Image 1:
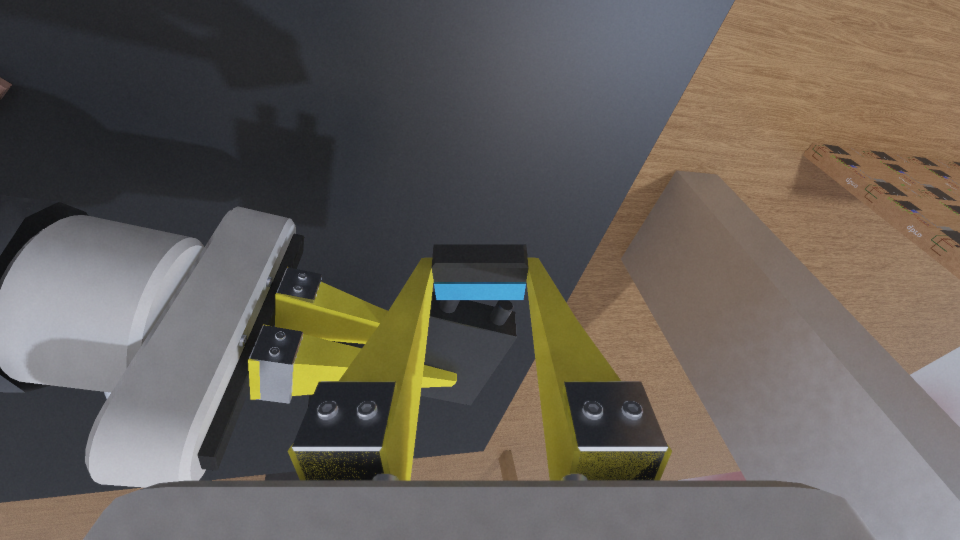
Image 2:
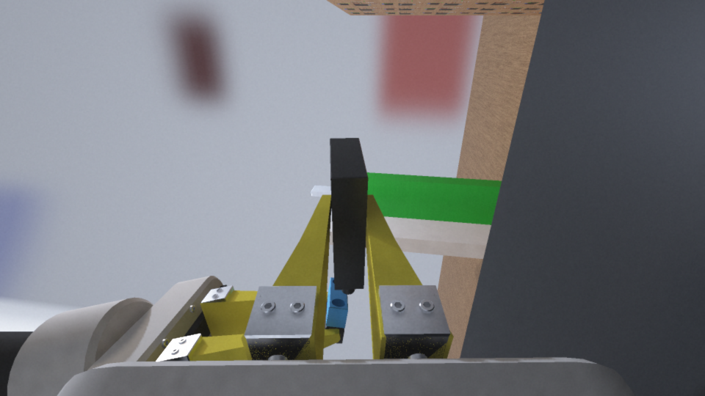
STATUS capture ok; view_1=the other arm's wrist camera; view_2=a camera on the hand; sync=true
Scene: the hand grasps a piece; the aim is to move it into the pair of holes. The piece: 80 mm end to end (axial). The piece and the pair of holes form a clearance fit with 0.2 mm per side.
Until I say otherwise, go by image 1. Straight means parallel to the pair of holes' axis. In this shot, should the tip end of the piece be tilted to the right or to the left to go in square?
It should be tilted to the left.
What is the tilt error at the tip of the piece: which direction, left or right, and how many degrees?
Right, 19°
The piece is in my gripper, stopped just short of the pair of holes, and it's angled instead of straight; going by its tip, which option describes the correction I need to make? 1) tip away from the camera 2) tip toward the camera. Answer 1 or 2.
2
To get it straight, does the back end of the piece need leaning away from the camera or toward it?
Away from the camera
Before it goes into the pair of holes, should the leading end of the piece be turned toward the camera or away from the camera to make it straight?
toward
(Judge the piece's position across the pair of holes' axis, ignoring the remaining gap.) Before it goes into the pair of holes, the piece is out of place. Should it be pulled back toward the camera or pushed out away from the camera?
Pulled back
